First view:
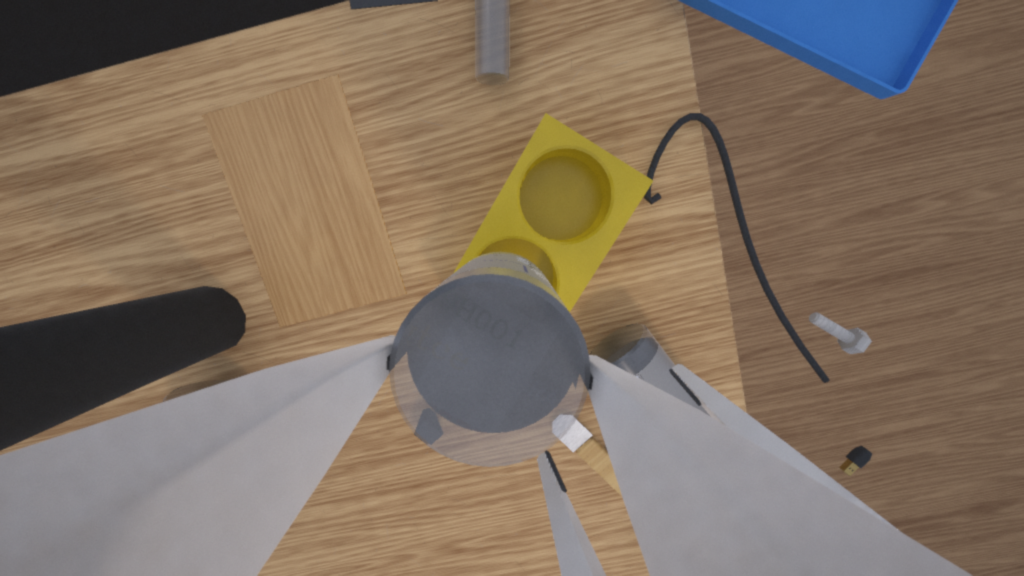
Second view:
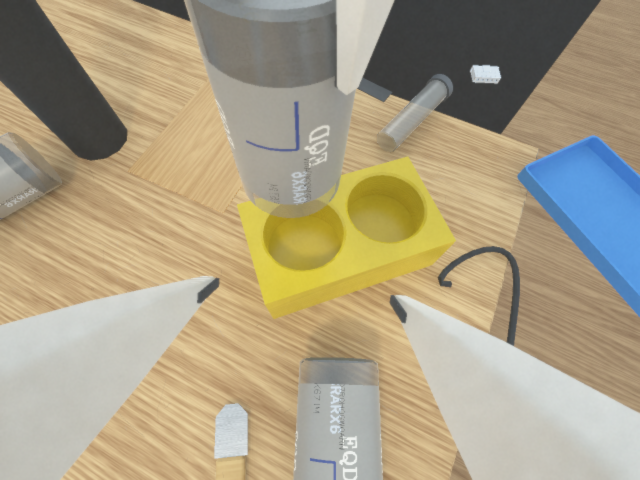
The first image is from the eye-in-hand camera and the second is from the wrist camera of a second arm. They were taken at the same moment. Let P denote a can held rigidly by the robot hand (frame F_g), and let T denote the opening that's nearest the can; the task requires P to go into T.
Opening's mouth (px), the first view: (512, 283)
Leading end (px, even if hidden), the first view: (500, 304)
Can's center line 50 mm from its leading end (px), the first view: (497, 324)
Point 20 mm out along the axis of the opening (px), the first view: (512, 287)
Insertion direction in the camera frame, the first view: [0.02, -0.16, 0.99]
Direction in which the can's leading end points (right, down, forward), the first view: [0.00, -0.15, 0.99]
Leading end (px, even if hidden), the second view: (291, 176)
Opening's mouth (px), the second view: (303, 231)
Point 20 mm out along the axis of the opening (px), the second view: (302, 219)
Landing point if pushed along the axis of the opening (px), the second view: (296, 227)
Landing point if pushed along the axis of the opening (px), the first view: (504, 285)
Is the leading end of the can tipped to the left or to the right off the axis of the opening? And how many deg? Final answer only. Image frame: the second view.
Left, 1°
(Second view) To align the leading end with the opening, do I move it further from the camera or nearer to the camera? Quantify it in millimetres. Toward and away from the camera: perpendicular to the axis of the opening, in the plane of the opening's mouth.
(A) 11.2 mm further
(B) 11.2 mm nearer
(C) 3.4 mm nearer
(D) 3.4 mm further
C
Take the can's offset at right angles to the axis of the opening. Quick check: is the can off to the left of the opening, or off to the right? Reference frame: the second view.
It's off to the left.
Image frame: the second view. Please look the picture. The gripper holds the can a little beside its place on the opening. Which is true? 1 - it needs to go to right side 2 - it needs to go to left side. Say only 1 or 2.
1
